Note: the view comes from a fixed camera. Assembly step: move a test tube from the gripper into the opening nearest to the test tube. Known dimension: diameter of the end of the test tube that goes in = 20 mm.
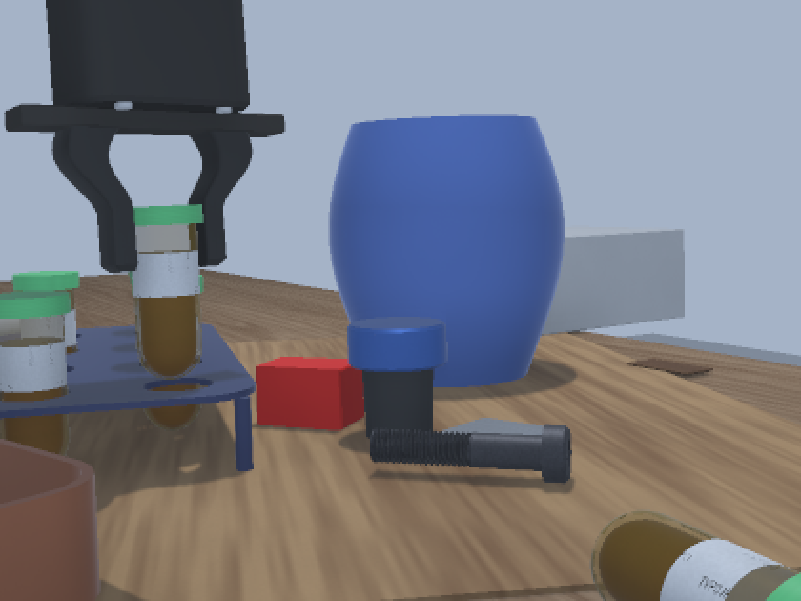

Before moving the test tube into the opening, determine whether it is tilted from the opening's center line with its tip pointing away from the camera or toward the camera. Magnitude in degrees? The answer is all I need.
1 degree toward
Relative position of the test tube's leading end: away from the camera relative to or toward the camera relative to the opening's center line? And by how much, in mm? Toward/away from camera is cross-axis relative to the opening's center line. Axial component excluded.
Unclear from this view: probably between 5.0 mm toward and 9.0 mm away. I'd look again from closer, or from another side.
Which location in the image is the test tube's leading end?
[171, 378]
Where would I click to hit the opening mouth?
[178, 384]
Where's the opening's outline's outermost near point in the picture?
[178, 391]
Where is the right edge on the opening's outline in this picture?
[214, 382]
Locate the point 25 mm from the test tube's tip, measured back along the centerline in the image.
[167, 297]
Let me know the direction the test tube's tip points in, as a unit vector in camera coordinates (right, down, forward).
[0.04, 1.00, 0.05]
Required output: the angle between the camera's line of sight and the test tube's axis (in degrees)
81
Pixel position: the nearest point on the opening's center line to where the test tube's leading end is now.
[178, 380]
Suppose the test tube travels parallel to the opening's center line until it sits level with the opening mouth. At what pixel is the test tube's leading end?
[171, 382]
